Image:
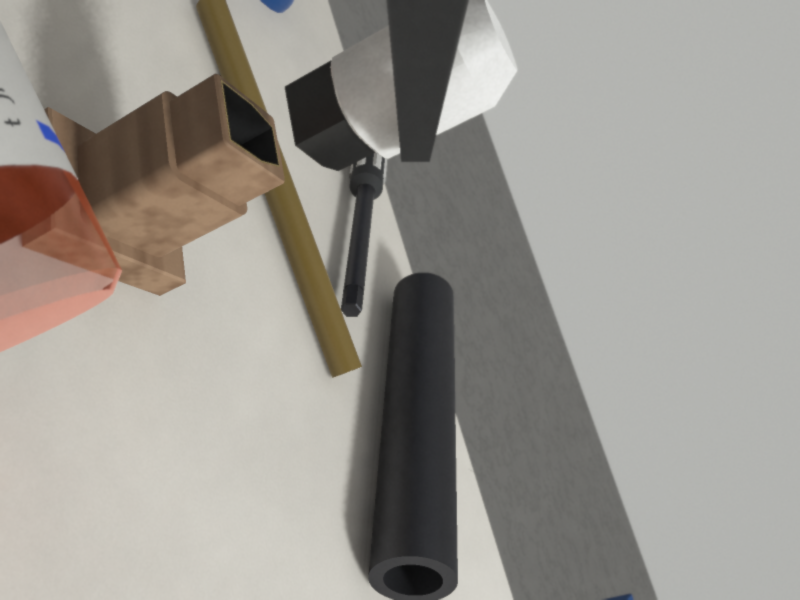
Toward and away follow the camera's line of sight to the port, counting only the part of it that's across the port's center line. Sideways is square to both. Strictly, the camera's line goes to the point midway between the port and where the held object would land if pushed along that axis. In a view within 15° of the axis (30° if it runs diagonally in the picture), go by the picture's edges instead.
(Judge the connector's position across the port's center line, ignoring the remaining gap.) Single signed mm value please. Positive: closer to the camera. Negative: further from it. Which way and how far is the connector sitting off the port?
4.6
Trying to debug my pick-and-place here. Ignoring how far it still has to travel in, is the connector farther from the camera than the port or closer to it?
Closer
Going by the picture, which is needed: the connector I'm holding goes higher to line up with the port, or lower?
higher
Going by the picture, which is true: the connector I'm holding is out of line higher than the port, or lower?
lower
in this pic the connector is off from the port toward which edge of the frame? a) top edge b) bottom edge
b
